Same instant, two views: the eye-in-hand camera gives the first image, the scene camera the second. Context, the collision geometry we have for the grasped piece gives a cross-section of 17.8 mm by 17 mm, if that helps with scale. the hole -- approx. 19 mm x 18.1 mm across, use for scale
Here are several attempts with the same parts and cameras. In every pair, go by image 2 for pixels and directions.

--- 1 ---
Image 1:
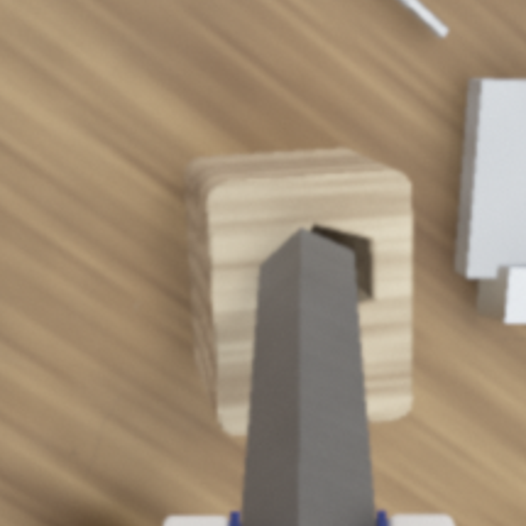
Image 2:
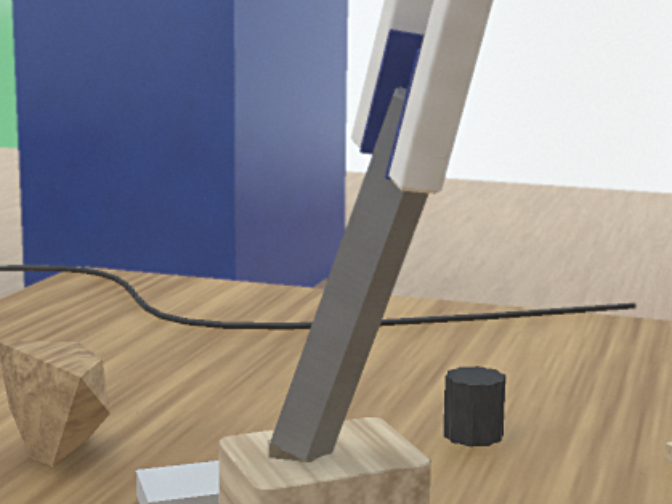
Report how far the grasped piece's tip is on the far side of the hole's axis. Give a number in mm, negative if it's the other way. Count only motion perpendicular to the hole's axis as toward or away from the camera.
-5.3
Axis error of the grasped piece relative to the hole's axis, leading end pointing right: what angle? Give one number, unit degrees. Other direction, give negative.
-18
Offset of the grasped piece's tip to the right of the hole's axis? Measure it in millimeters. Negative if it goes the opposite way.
0.3
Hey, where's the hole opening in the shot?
(297, 448)
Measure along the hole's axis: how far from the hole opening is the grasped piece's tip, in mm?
3.2 mm

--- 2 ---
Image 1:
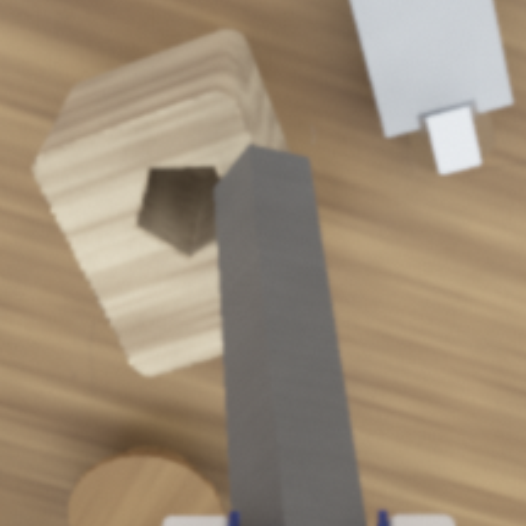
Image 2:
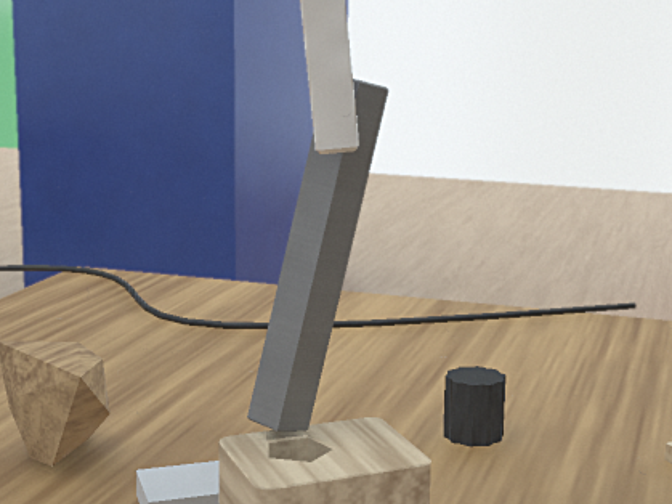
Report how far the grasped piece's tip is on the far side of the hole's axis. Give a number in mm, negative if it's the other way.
15.0
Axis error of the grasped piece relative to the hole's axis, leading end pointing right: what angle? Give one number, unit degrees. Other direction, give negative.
-13
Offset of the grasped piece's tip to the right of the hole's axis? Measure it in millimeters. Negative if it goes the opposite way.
-5.8
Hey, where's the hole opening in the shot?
(297, 448)
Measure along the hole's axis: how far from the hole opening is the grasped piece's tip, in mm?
1.8 mm

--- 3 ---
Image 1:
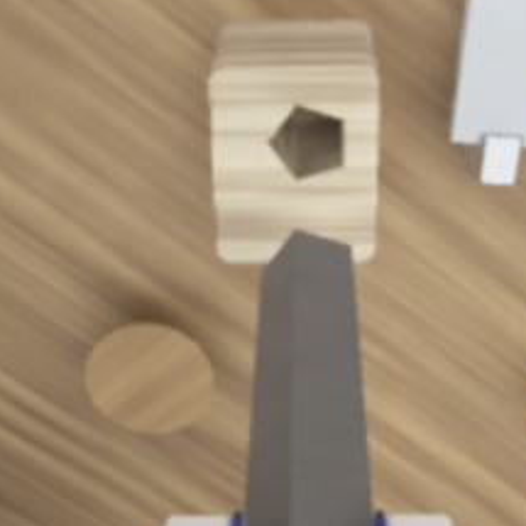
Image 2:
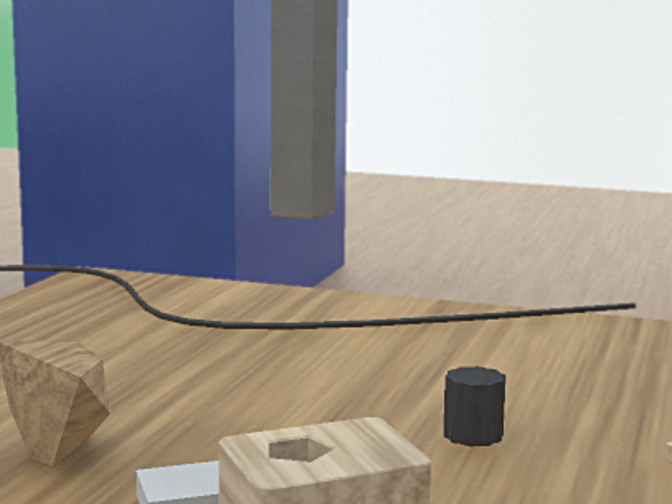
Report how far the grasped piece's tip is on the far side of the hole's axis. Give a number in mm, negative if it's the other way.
0.0
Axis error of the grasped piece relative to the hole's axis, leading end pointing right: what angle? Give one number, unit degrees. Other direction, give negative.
0
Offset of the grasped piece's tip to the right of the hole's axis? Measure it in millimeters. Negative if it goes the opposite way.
0.0
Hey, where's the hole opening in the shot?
(297, 448)
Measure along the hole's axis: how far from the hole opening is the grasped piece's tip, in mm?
66.1 mm

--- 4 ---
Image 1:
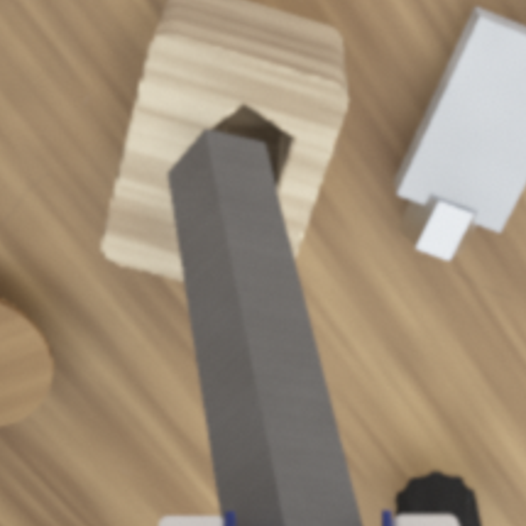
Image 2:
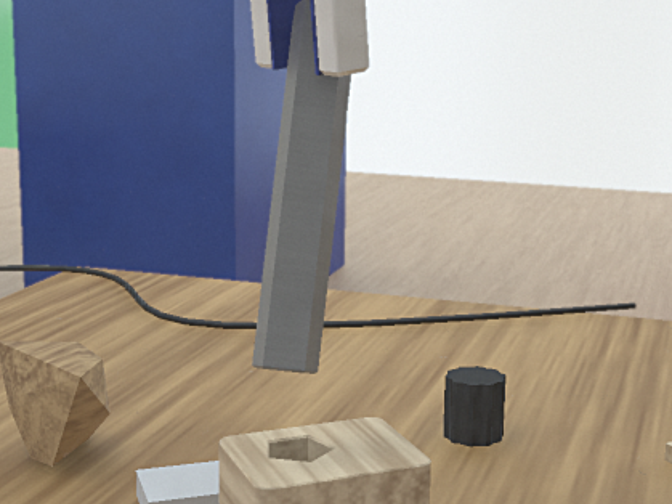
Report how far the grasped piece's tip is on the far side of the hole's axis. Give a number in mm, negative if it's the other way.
-6.9
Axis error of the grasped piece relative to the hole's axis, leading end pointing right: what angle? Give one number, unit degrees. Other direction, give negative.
-6
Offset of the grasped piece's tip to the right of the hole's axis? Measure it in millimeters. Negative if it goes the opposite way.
-3.7
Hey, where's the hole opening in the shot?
(297, 448)
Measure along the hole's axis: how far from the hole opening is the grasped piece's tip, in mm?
24.8 mm

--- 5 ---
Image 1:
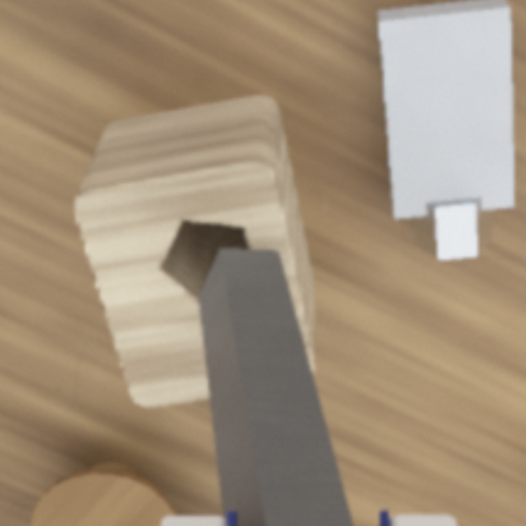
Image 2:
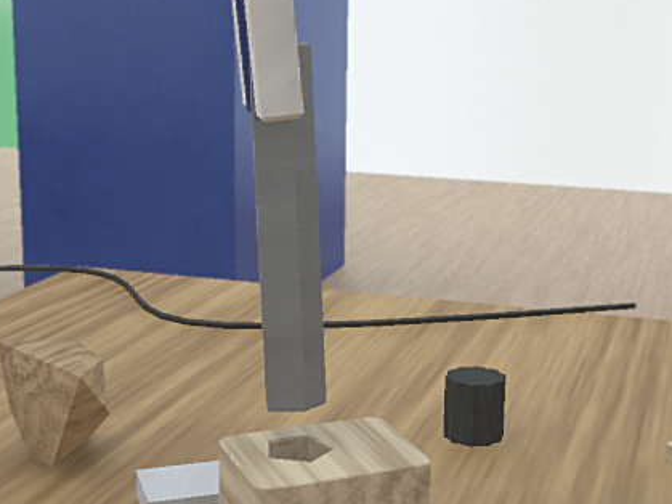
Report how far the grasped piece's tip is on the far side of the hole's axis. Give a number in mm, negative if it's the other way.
7.5
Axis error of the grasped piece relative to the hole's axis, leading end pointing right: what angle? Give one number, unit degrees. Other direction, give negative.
3
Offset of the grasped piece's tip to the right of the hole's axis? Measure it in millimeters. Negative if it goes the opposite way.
-1.3
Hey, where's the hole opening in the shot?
(297, 448)
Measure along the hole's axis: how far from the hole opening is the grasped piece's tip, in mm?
9.6 mm

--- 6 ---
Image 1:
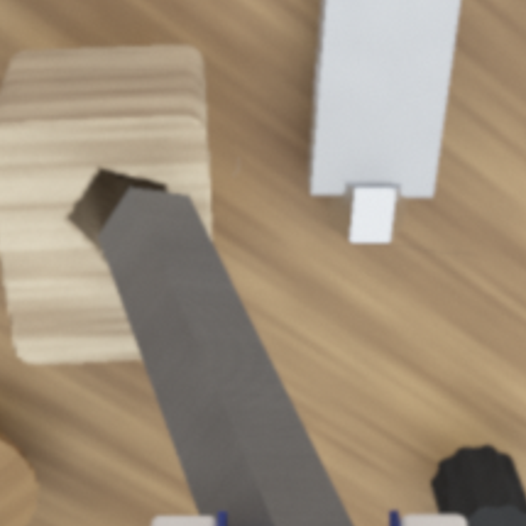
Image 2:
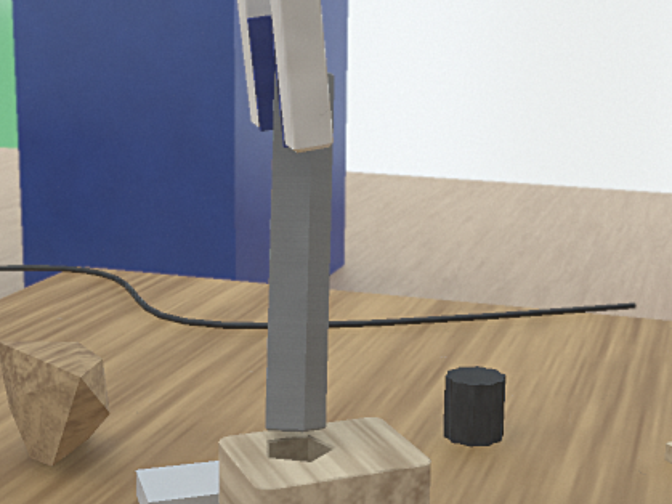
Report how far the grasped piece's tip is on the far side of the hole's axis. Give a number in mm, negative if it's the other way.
4.6
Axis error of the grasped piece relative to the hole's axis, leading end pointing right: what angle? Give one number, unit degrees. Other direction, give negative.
-1
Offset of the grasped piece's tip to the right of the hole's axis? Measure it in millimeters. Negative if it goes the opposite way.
-1.5
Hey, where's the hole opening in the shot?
(297, 448)
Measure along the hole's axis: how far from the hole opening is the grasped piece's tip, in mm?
3.9 mm
